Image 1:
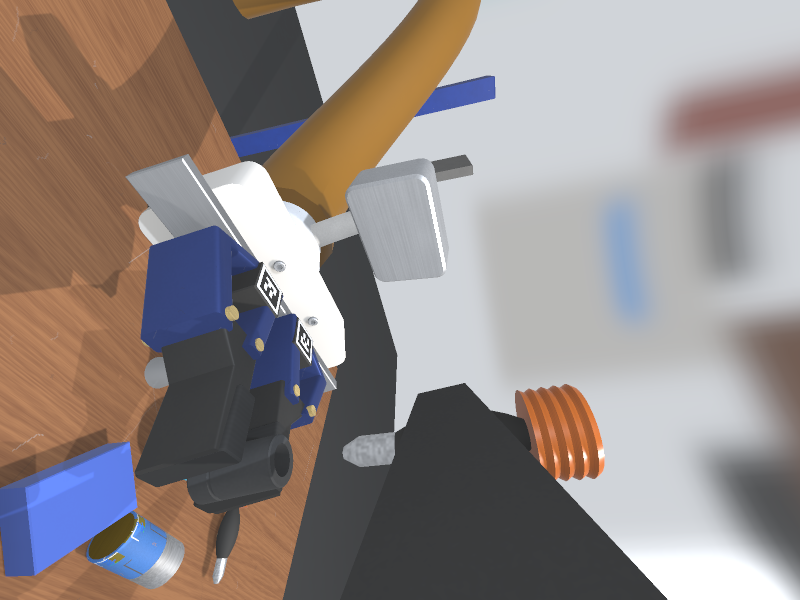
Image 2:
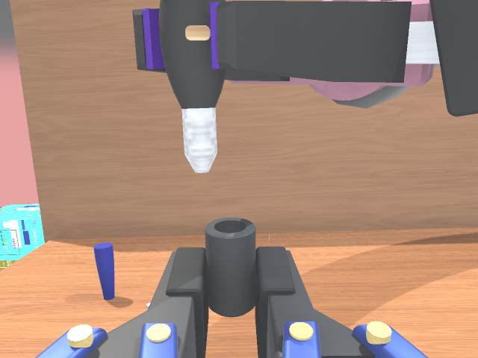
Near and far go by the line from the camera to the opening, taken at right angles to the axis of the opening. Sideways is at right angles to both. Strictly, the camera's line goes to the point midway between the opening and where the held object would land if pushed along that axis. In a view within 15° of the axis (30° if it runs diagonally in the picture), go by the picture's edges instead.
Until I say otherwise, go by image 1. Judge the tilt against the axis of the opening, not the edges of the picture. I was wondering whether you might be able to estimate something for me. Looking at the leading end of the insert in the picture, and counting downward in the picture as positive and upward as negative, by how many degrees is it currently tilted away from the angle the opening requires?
-5.7°
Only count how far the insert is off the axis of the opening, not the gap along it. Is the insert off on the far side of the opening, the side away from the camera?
Yes
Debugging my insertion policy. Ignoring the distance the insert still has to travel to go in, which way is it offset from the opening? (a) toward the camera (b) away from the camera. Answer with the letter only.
b
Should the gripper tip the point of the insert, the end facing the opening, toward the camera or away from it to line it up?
Toward the camera
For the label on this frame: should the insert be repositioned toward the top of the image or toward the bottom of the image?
Top
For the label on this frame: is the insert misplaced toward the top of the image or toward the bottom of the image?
Bottom
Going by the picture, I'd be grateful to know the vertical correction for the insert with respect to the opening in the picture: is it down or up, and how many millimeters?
Up, 1.8 mm
